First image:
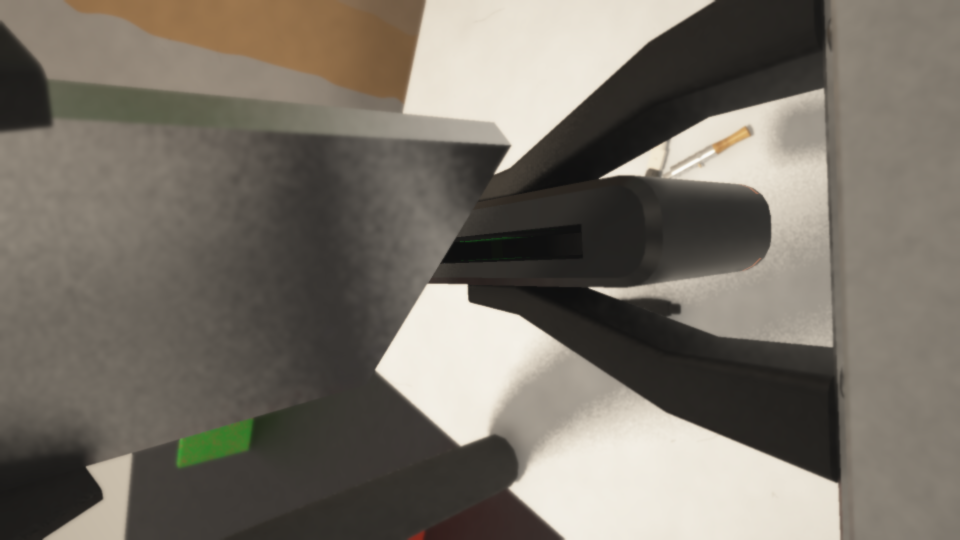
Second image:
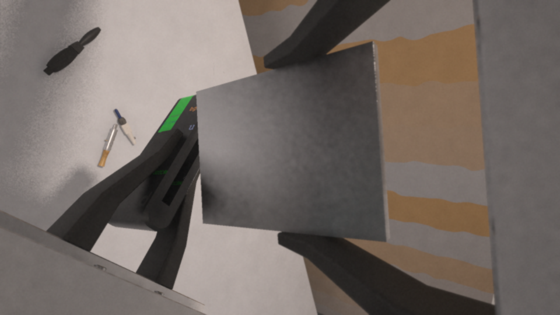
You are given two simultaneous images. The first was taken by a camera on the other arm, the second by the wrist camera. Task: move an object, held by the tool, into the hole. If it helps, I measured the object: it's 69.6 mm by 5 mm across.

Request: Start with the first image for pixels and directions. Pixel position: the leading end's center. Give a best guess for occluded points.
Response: (416, 283)
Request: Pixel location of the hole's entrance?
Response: (460, 249)
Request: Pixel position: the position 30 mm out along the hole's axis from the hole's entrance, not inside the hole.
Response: (330, 256)
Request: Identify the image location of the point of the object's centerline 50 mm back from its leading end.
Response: (74, 338)
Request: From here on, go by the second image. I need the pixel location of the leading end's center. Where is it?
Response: (202, 157)
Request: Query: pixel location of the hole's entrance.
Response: (194, 152)
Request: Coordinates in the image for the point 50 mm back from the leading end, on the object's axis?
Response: (279, 150)
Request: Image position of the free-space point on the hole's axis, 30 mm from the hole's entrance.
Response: (233, 148)
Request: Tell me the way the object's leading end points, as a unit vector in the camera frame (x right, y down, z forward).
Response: [-0.82, 0.06, 0.56]
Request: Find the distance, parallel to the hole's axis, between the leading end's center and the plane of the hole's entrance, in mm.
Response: 17 mm
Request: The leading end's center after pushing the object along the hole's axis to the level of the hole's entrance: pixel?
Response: (180, 159)
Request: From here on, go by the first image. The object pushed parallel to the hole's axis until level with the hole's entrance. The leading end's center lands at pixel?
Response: (489, 276)
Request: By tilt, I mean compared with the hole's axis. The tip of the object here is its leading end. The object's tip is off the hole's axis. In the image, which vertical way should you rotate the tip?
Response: Down
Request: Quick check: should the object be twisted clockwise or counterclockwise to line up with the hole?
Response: clockwise
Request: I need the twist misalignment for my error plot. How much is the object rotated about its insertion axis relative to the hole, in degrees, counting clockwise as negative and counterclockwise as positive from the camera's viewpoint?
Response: 39°
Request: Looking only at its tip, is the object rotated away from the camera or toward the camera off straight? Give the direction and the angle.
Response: Away from the camera, 2°
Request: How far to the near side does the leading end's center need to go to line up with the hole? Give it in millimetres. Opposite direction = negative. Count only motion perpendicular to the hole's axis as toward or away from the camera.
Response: -10
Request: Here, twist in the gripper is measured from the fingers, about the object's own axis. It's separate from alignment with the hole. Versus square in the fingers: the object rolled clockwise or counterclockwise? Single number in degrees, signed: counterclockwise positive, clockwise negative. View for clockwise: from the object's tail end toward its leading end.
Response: -2
